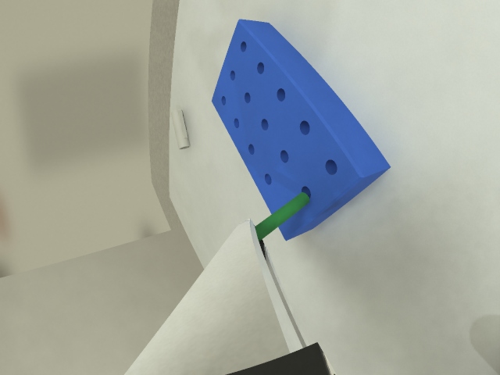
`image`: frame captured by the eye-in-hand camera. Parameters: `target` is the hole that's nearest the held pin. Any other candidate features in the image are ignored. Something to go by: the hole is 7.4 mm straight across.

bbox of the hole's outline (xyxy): [301, 186, 310, 199]
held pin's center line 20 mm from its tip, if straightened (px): (276, 207)
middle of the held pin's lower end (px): (305, 197)
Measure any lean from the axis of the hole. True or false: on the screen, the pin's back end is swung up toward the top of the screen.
False
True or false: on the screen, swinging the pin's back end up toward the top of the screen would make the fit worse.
False
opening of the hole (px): (306, 192)
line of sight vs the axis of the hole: 49°
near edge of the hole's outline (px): (310, 191)
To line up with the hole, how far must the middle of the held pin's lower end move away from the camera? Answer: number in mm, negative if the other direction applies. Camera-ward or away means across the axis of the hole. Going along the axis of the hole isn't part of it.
0.5
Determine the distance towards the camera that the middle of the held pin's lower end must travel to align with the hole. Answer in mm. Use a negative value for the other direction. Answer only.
-0.5
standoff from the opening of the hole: 2.0 mm
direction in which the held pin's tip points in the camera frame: [0.75, -0.47, 0.48]
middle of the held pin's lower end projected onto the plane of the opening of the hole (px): (307, 196)
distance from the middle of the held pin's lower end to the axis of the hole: 2.2 mm
